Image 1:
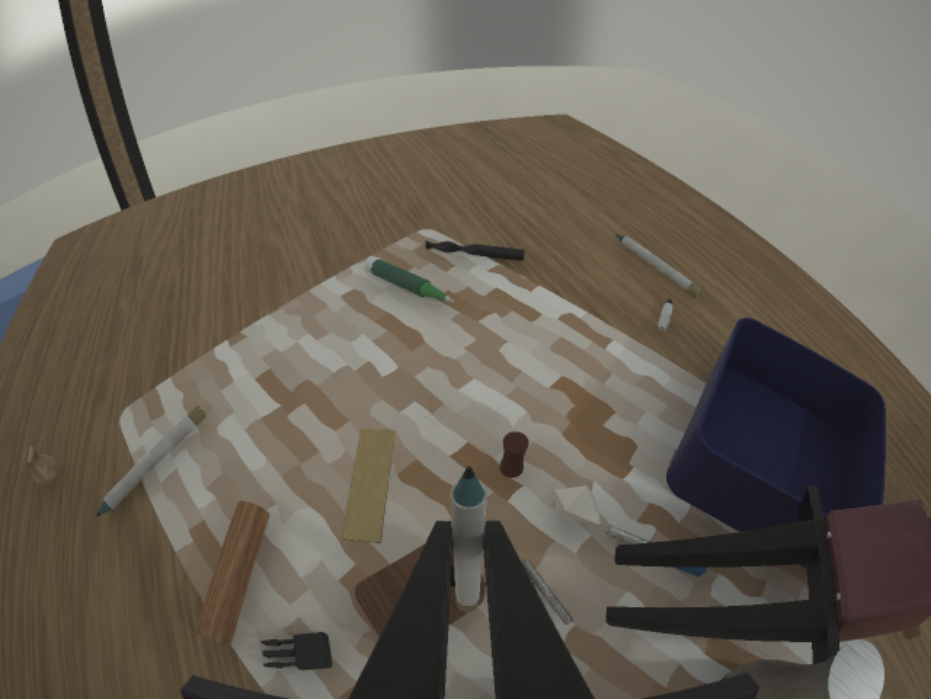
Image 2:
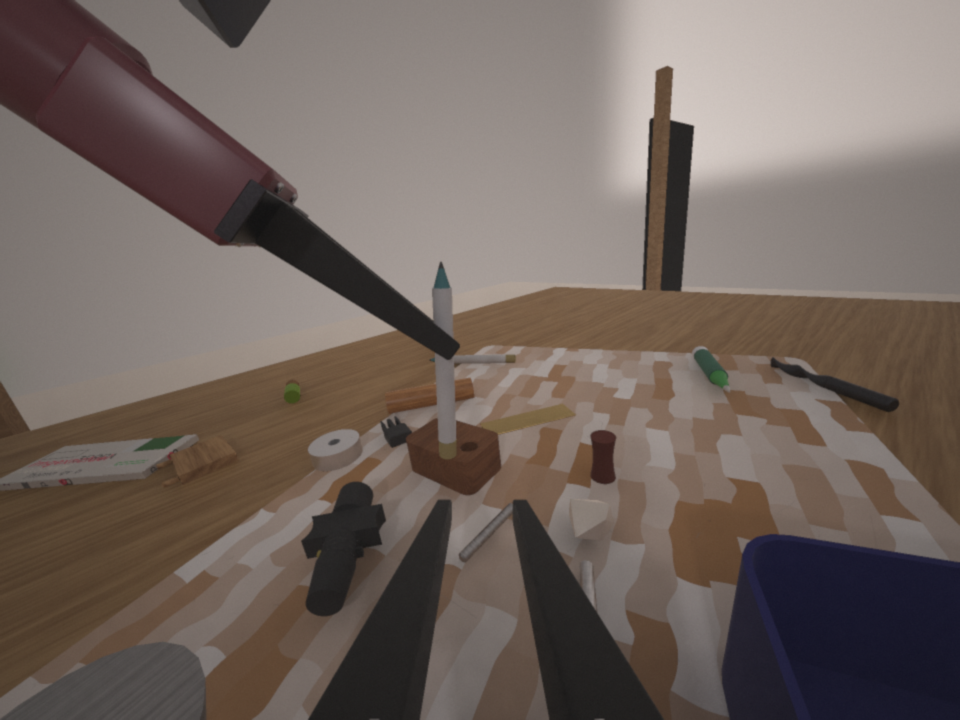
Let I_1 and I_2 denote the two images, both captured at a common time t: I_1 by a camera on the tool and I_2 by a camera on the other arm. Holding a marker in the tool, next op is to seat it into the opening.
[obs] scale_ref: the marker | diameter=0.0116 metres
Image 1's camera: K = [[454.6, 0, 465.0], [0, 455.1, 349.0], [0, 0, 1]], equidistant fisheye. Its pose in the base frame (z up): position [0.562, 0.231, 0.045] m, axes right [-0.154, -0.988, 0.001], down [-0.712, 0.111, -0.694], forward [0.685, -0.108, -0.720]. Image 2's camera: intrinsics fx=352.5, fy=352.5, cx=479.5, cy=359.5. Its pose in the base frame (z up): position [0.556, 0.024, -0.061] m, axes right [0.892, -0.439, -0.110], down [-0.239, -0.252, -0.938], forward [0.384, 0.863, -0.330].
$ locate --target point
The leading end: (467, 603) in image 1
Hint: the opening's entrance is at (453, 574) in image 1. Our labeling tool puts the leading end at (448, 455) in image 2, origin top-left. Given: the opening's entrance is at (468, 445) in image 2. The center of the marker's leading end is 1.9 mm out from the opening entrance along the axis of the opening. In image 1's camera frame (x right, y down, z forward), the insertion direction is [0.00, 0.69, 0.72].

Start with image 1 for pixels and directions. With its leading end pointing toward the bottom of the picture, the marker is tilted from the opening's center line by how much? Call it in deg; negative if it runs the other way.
6
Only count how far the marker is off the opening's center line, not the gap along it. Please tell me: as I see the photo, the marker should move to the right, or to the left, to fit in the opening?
To the left
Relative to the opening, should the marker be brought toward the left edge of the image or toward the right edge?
It should be brought toward the left edge.
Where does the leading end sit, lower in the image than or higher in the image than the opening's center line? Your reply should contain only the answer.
lower
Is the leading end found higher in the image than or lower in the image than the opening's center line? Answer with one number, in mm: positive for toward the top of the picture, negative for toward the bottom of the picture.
-16.5
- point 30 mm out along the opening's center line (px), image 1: (451, 558)
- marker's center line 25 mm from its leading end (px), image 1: (467, 587)
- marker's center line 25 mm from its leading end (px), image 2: (446, 421)
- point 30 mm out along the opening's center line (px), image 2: (463, 407)
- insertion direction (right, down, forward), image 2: [0.11, 0.94, 0.33]
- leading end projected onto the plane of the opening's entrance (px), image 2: (448, 457)
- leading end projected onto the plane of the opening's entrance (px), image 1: (467, 603)
